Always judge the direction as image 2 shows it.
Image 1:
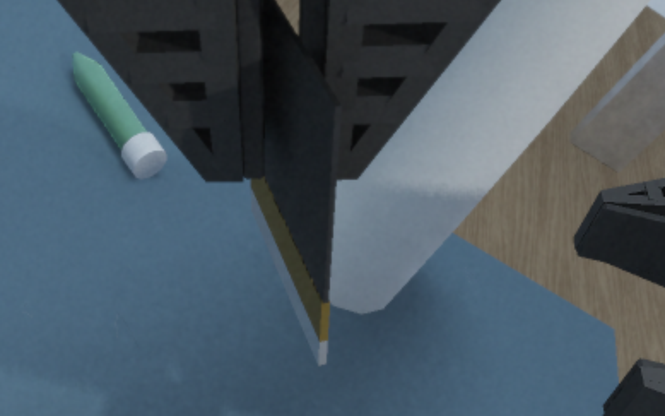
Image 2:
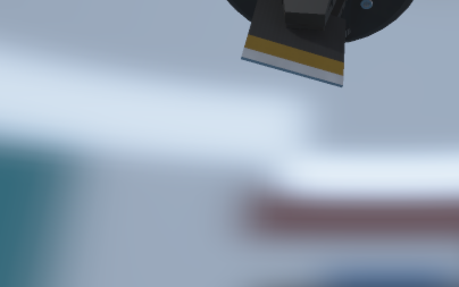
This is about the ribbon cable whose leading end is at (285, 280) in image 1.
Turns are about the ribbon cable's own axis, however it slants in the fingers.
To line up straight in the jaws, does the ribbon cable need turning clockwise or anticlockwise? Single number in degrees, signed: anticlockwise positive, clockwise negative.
+17
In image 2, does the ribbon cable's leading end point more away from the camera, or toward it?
toward
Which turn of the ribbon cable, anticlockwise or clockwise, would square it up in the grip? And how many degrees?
17 degrees anticlockwise
